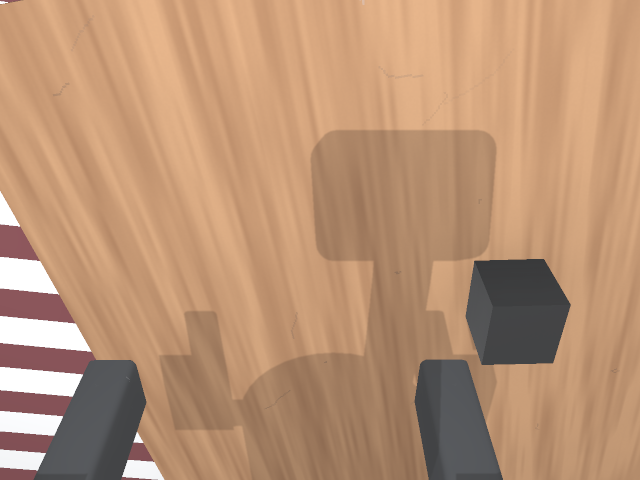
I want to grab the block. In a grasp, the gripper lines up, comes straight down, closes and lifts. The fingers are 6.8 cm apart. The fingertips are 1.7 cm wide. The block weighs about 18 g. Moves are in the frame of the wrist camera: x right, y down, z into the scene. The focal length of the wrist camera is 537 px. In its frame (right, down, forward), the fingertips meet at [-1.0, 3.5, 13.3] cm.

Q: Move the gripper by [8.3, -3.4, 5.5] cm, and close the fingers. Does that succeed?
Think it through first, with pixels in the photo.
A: Open fingertips: [432, 242] and [626, 241]
Their height above the table: 1.1 cm
Way in: clear.
Between the pads: nothing. They close 0.7 cm to the side of it.
Answer: No
